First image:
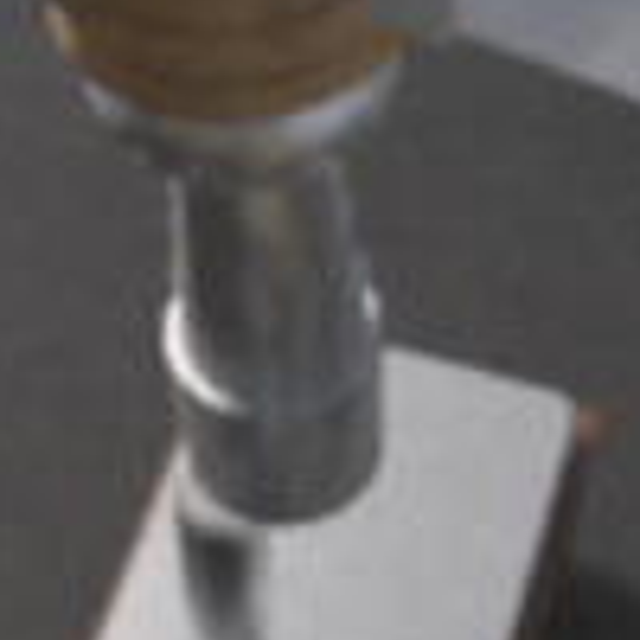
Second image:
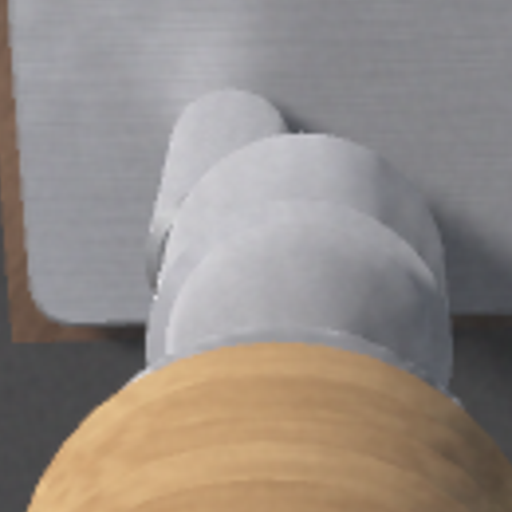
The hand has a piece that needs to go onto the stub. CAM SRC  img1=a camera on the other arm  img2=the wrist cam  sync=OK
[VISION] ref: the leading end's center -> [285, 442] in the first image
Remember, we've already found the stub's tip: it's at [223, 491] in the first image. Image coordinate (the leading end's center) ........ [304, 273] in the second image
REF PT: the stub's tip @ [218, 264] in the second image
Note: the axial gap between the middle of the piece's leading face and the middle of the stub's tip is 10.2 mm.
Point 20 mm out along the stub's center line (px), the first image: [213, 381]
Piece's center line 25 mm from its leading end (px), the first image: [269, 294]
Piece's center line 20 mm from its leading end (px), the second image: [299, 353]
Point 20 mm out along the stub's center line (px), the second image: [210, 329]
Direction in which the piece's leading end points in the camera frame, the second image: [0.00, -0.45, 0.89]
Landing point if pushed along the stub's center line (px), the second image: [304, 242]
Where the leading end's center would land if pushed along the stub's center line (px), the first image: [286, 496]

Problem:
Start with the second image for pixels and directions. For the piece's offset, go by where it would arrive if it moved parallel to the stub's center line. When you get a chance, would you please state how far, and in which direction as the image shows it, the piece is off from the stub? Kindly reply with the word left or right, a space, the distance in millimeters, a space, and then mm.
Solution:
right 6.6 mm

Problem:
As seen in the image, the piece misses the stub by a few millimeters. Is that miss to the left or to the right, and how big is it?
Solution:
To the right, 6.6 mm

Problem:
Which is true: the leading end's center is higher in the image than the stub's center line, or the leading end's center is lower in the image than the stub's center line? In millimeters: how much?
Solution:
1.7 mm higher

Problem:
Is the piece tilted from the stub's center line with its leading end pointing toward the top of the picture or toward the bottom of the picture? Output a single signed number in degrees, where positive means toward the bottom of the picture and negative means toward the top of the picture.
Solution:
-2

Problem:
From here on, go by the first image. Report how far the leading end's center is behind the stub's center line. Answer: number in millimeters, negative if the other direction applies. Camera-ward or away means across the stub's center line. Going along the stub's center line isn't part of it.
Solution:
-1.0

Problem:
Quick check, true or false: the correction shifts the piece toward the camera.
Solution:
False
